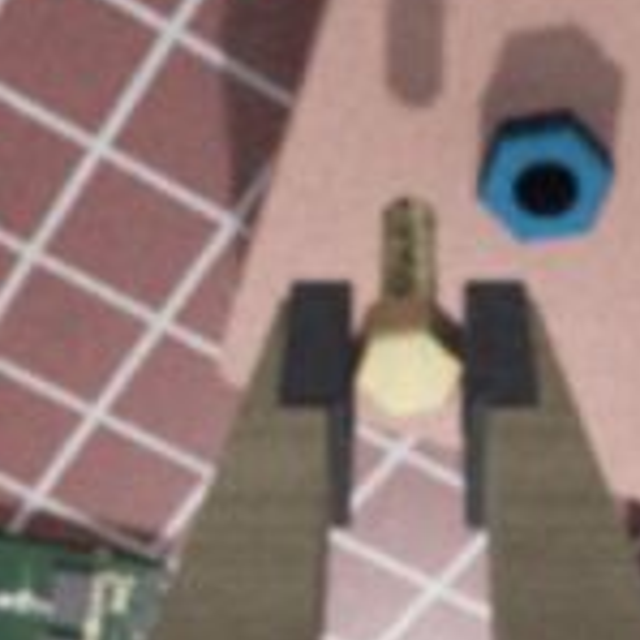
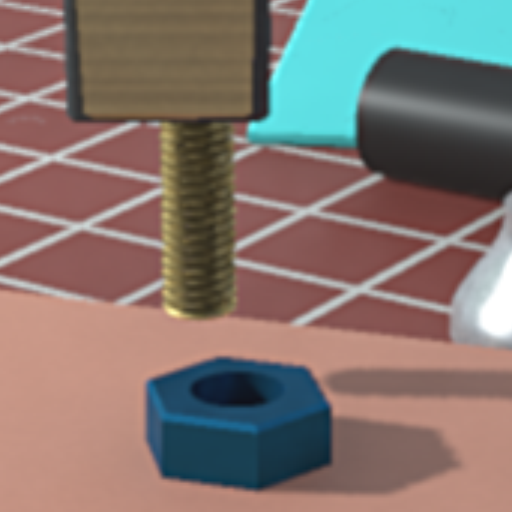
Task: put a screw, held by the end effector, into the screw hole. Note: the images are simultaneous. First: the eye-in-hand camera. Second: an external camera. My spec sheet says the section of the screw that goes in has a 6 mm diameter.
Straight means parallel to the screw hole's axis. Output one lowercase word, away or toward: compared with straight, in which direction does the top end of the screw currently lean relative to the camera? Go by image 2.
toward
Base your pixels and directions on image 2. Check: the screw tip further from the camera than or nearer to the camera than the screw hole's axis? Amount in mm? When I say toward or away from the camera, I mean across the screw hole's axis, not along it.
14 mm further
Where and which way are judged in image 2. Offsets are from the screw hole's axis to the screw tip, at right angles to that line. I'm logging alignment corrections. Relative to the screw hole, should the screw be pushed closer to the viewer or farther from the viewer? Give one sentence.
It should be pushed closer to the viewer.
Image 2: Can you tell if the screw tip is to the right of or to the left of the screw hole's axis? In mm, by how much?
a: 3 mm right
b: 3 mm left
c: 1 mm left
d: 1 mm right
b
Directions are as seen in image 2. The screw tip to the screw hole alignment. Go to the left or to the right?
Right
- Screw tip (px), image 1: [408, 218]
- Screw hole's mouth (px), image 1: [546, 190]
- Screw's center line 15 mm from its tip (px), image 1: [408, 301]
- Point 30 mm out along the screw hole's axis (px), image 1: [556, 366]
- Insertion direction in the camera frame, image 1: [0.04, -0.56, 0.83]
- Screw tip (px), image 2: [199, 307]
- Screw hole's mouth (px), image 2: [237, 389]
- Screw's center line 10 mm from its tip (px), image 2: [198, 189]
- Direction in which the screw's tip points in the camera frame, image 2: [0.03, 0.95, 0.31]
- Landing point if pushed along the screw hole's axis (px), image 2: [200, 321]
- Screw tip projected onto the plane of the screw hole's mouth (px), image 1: [408, 213]
